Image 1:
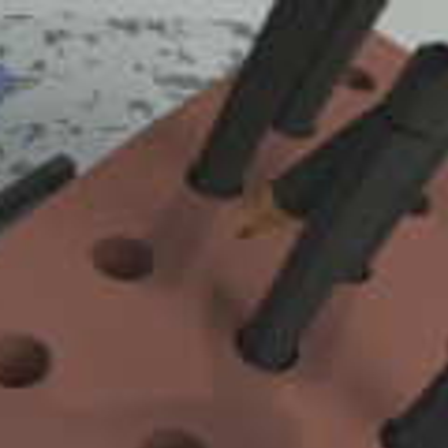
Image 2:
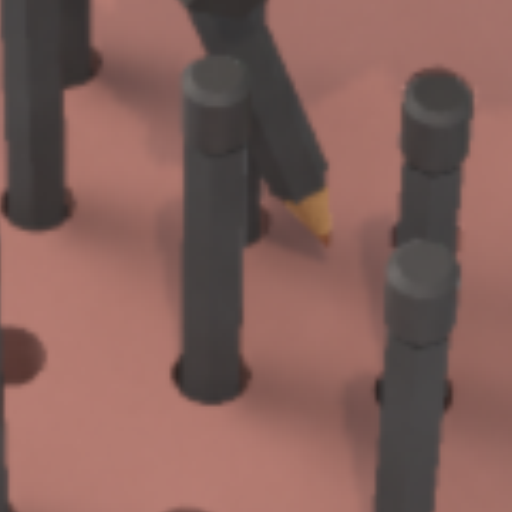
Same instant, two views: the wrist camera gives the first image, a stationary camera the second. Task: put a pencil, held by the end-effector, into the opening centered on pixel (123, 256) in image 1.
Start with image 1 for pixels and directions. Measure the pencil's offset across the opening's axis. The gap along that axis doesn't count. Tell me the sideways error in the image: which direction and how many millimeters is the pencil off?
Right, 13 mm
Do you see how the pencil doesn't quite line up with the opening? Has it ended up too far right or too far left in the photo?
It's ended up too far right.
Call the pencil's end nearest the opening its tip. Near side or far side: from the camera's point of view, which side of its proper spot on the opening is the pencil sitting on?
Far side
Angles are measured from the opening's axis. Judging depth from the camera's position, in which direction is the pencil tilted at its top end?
Toward the camera's position
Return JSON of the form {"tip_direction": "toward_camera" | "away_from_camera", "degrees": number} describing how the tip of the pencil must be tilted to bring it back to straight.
{"tip_direction": "toward_camera", "degrees": 6}
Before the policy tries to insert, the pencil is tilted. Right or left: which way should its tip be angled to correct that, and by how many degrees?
Right, 18 degrees
